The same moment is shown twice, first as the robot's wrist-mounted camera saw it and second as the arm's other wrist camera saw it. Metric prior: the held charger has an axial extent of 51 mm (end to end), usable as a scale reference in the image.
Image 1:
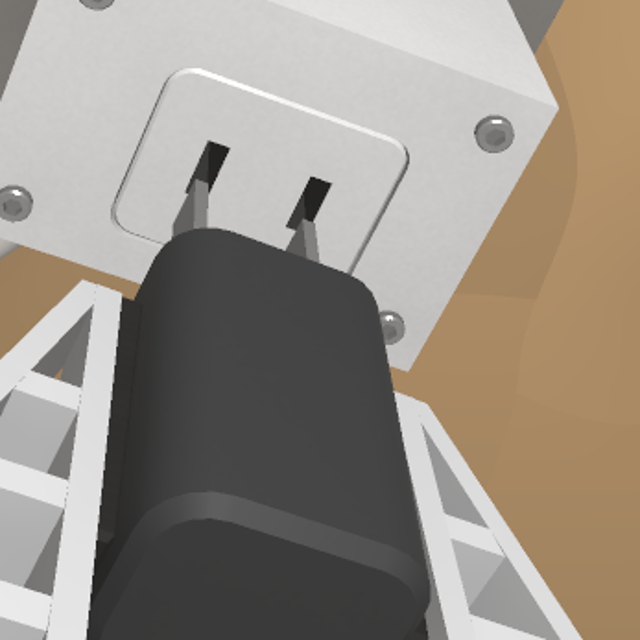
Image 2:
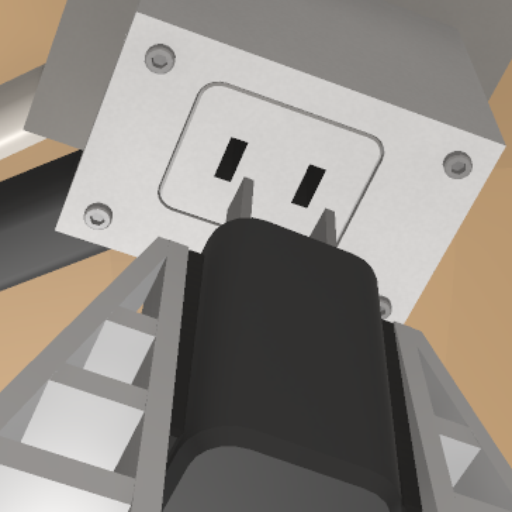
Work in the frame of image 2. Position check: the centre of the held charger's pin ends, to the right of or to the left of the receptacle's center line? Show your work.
Leading end at (281, 209), receptacle at (269, 173)
Gap along the axis ≈ 8.1 mm
Pushed straight in, it lands at (281, 177)
Its miss has a component of 11.2 px to the right
Scale that way ≈ 6.56 px/mm
Offset = 11.2 / 6.56 = 1.7 mm
Answer: right
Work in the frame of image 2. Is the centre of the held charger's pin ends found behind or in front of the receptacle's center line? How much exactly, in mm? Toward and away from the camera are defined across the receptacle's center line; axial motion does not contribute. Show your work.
Image 2: leading end at (281, 209), receptacle at (269, 173)
Image 1: leading end at (243, 221), receptacle at (258, 188)
Let g be the gap along the axis, d the offset away from image 2's camera, and s the offset to the right in image 2
s ≈ 1.7 mm
In image 2 it looks 5.1 mm out along the axis: 0.55 g + 0.84 d - 0.01 s = 5.1
In image 1 it looks 3.6 mm out along the axis: 0.54 g - 0.84 d - 0.03 s = 3.6
Solving: g = 8.0 mm, d = 0.8 mm
Answer: 0.8 mm behind
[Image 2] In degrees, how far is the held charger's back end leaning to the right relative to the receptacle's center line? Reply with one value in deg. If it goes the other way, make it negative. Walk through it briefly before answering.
Leading end at (281, 209)
30 mm back along its center line: (276, 363)
If it were straight, that would be at (280, 362)
The difference has a component of 4.9 px to the left
At about 8.65 px/mm, that's 4.9 / 8.65 = 0.6 mm
Its back end leans asin(0.6 / 30) = 1° that way, so its leading end points to the right
Answer: -1
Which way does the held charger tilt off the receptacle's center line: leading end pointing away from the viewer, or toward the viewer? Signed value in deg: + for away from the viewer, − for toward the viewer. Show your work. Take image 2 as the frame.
Leading end at (281, 209)
30 mm back along its center line: (276, 363)
If it were straight, that would be at (280, 362)
The difference has a component of 0.9 px away from the viewer
At about 6.71 px/mm, that's 0.9 / 6.71 = 0.1 mm
Its back end leans asin(0.1 / 30) = 0° that way
Answer: 0
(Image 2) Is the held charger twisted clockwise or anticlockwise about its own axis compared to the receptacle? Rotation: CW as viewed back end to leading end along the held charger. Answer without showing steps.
clockwise
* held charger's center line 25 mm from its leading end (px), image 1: (249, 378)
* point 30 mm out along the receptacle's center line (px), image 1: (261, 363)
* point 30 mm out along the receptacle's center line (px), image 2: (267, 308)
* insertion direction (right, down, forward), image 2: [0.00, -0.39, 0.92]
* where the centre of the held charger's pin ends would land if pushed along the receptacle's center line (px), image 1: (243, 181)
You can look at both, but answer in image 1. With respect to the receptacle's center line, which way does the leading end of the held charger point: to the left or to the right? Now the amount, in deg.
1 degree left
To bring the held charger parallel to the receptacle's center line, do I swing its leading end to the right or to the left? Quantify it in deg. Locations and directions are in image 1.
1 degree right
